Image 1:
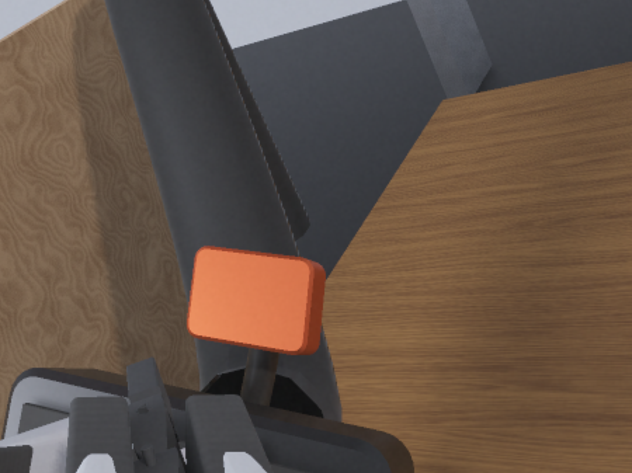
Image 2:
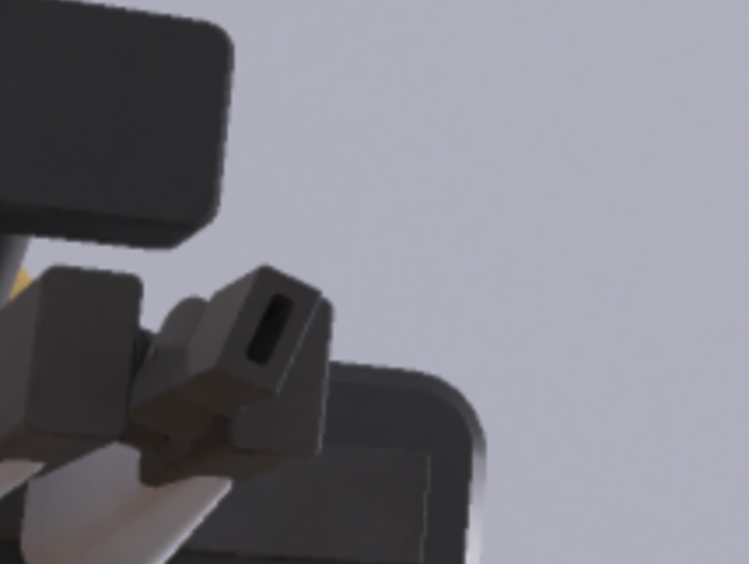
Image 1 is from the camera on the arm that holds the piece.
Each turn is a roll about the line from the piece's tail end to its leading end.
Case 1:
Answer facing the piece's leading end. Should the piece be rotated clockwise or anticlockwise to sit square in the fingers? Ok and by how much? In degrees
anticlockwise, 19°
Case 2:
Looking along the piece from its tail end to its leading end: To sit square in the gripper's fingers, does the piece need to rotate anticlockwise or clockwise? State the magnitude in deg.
clockwise, 19°
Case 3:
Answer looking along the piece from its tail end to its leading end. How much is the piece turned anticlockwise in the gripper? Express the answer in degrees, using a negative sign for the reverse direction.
+19
